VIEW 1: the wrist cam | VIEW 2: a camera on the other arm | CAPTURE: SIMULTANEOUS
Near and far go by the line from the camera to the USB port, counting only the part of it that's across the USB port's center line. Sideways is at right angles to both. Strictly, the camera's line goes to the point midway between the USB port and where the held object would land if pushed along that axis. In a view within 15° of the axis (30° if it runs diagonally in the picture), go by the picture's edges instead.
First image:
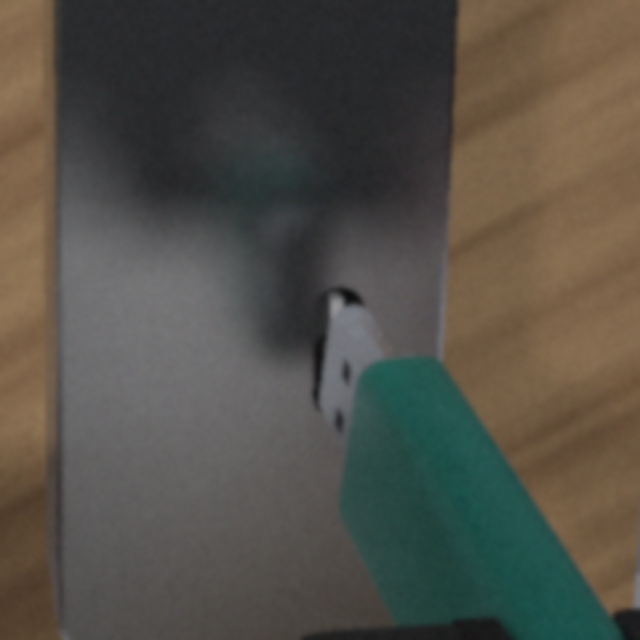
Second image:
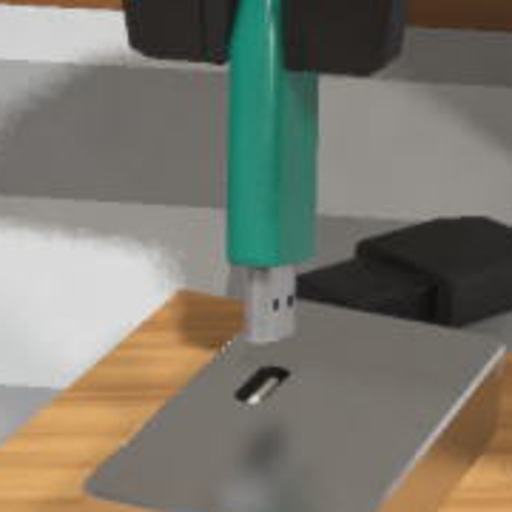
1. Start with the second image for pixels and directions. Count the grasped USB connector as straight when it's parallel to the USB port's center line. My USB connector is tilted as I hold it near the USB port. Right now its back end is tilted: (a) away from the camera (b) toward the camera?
a

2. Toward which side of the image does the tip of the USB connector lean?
Right

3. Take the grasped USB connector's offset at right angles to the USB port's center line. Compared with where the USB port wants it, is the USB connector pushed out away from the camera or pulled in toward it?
Pulled in

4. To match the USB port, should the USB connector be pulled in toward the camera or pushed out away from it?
Pushed out
